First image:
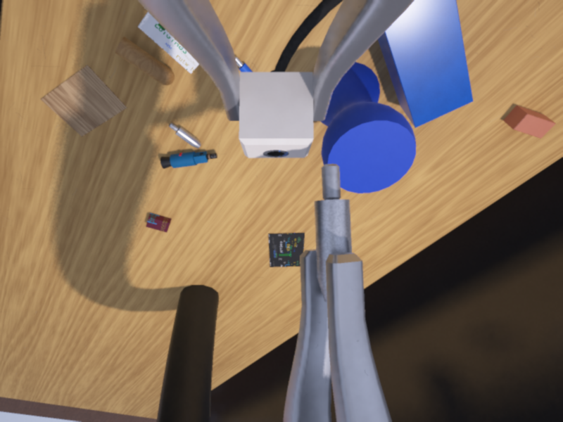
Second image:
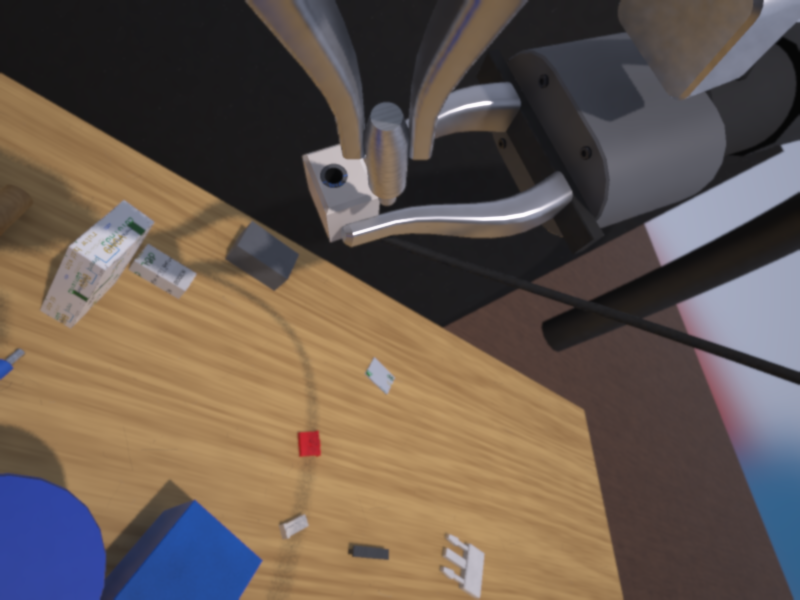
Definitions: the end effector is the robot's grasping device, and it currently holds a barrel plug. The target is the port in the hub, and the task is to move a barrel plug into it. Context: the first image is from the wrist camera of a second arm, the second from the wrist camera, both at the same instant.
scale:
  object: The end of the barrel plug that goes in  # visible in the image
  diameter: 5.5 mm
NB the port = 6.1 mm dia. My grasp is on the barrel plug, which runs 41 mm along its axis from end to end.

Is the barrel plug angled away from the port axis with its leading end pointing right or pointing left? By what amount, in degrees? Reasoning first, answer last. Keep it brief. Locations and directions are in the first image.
Leading end at (330, 164)
20 mm back along its center line: (333, 229)
If it were straight, that would be at (331, 229)
The difference has a component of 1.9 px right
At about 3.34 px/mm, that's 1.9 / 3.34 = 0.6 mm
Its back end leans asin(0.6 / 20) = 2° that way, so its leading end points left
So: 2° left

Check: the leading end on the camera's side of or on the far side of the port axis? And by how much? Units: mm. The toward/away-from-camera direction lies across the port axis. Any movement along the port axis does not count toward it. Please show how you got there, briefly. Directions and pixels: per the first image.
The first image: leading end at (330, 164), port at (275, 153)
The second image: leading end at (386, 198), port at (333, 175)
Let g be the gap along the axis, d the offset away from the first image's camera, and s the offset to the right in the first image
s ≈ 17.6 mm
In the first image it looks 3.3 mm out along the axis: 0.96 g + 0.28 d - 0.02 s = 3.3
In the second image it looks 15.4 mm across the axis (right is positive): -0.94 d + 0.34 s = 15.4
Solving: g = 6.7 mm, d = -10.0 mm
So: 10.0 mm to the camera's side

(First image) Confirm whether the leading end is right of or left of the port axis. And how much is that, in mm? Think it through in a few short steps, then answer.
Leading end at (330, 164), port at (275, 153)
Gap along the axis ≈ 6.7 mm
Pushed straight in, it lands at (329, 143)
Its miss has a component of 53.9 px right
Scale that way ≈ 3.07 px/mm
Offset = 53.9 / 3.07 = 17.6 mm
So: 17.6 mm right

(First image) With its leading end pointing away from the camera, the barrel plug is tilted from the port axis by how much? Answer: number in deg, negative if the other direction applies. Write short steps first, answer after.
If it were straight, the barrel plug would be seen about 76° from end-on
It's seen about 81° from end-on
Its back end leans 81 - 76 = 5° away from the camera, so its leading end points towards the camera
So: -5
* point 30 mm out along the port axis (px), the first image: (275, 241)
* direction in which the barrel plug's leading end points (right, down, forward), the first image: [-0.04, -1.00, 0.03]
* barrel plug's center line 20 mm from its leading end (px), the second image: (386, 165)
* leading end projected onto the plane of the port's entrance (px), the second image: (385, 208)

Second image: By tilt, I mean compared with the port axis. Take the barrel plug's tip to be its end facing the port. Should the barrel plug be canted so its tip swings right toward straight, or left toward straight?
Left

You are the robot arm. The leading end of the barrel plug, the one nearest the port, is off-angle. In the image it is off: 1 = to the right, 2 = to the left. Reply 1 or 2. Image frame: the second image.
1
